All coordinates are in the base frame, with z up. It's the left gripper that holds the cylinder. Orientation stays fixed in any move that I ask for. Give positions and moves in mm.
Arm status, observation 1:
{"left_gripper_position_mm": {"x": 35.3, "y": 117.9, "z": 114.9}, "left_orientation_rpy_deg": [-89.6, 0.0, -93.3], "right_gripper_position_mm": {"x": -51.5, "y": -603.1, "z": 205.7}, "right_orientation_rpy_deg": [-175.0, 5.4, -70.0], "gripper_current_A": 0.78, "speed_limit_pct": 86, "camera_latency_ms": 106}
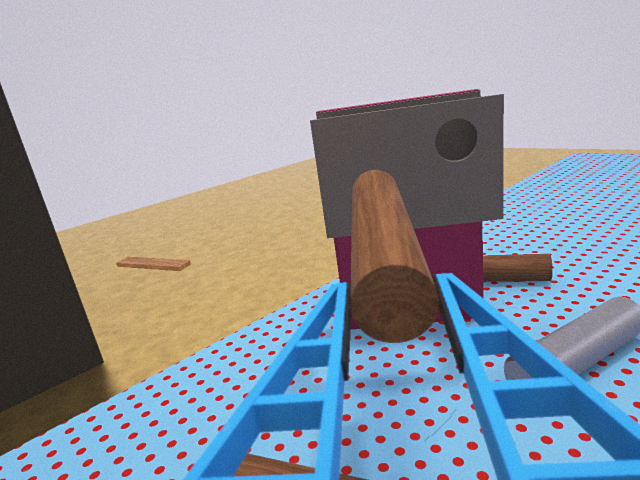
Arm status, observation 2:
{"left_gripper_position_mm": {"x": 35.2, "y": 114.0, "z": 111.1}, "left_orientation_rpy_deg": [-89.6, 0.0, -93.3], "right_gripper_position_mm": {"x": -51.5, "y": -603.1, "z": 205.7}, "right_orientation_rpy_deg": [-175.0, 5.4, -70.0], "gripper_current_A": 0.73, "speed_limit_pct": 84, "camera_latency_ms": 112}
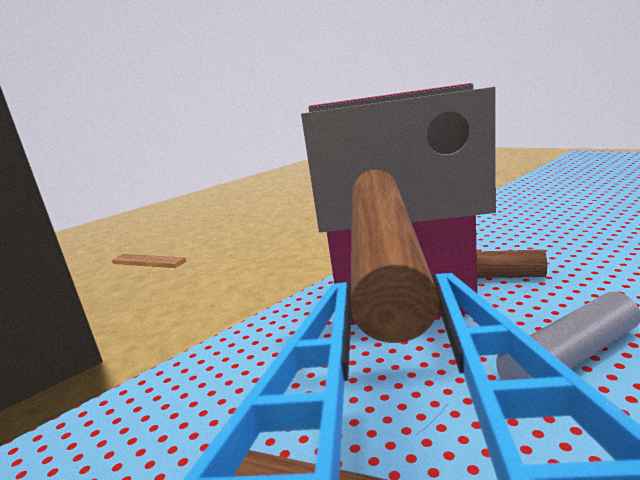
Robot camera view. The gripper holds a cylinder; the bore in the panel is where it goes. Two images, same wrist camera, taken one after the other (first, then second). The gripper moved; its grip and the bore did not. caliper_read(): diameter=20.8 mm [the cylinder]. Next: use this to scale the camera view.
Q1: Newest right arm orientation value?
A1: [-175.0, 5.4, -70.0]
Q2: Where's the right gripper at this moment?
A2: {"x": -51.5, "y": -603.1, "z": 205.7}
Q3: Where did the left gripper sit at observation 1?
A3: {"x": 35.3, "y": 117.9, "z": 114.9}
